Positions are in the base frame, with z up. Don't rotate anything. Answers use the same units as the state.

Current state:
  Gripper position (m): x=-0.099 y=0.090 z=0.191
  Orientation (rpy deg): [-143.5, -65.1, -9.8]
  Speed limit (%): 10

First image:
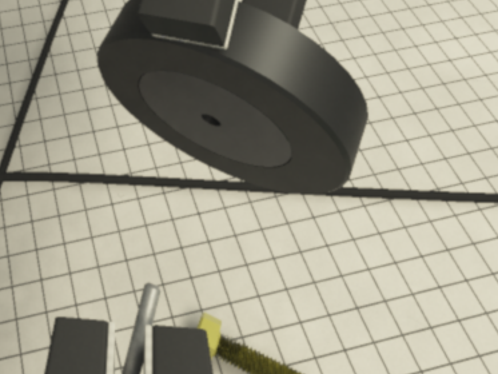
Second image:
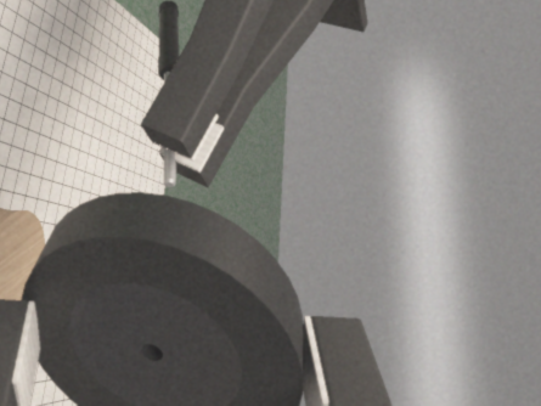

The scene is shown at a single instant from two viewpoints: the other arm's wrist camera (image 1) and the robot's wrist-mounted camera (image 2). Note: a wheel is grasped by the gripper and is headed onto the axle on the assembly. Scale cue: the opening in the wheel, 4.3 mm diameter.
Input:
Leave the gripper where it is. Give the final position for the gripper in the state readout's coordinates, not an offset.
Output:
x=-0.099 y=0.090 z=0.191

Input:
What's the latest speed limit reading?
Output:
10%
